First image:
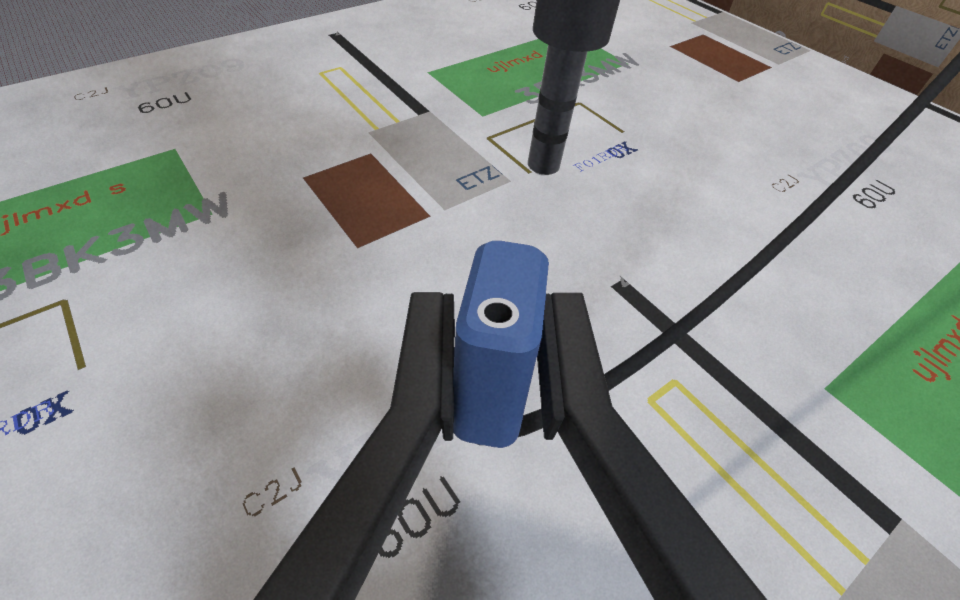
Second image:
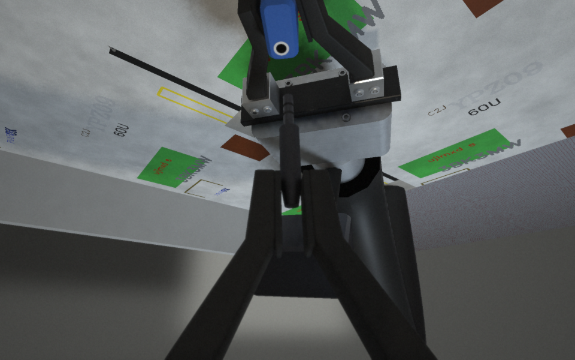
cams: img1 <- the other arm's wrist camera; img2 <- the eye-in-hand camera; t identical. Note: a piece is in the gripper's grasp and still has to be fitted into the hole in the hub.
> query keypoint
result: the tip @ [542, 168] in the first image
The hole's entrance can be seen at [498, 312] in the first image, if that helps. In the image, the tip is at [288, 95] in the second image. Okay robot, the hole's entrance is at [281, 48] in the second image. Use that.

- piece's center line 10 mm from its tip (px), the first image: [561, 78]
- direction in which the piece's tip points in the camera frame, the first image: [-0.07, 0.62, 0.78]
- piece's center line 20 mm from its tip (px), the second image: [289, 144]
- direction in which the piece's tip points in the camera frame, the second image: [-0.03, -0.91, 0.42]
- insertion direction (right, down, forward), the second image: [0.01, -0.86, 0.52]
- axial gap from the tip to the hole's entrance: 25 mm
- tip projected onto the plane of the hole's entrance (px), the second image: [288, 51]
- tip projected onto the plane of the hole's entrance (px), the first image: [515, 323]
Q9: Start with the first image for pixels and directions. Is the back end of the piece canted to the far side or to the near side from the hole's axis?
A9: near side
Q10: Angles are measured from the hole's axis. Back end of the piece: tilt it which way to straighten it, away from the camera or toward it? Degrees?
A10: Away from the camera, 7°
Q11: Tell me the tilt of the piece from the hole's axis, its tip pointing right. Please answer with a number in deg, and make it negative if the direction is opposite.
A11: -1
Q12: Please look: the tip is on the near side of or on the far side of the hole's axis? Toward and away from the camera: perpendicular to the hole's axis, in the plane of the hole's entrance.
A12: near side
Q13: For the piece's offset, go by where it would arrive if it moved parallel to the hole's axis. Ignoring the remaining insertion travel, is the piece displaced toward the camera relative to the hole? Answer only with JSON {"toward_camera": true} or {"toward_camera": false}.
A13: {"toward_camera": true}
